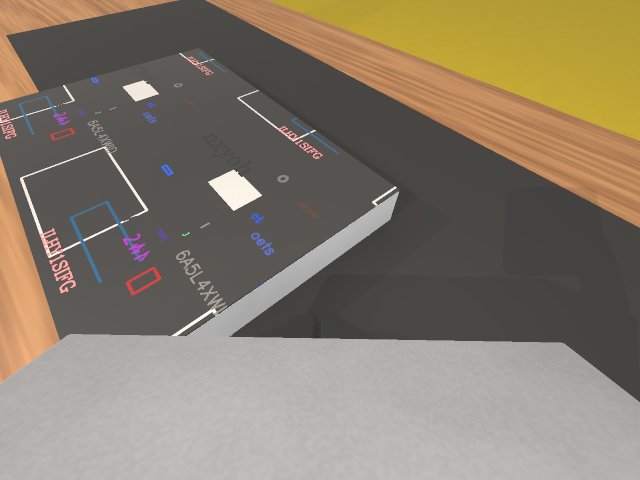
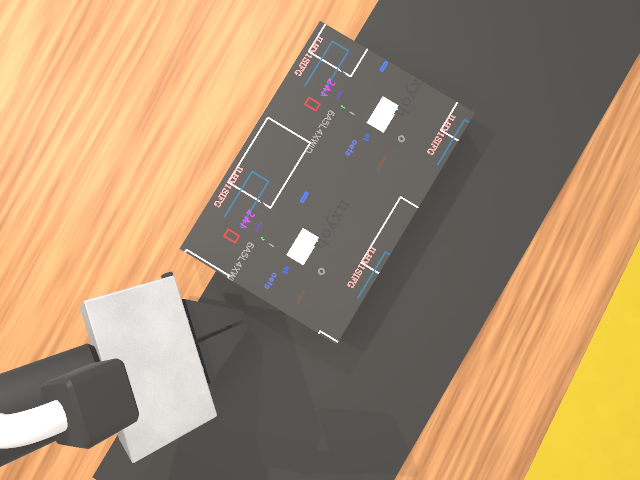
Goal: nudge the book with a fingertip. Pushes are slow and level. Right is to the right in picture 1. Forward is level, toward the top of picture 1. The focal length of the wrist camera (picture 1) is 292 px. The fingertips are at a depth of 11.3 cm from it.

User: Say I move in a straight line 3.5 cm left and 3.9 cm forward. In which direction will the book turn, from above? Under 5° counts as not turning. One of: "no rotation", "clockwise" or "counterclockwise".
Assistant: no rotation

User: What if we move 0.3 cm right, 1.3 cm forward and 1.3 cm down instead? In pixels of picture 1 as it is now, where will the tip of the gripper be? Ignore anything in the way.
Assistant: (324, 307)
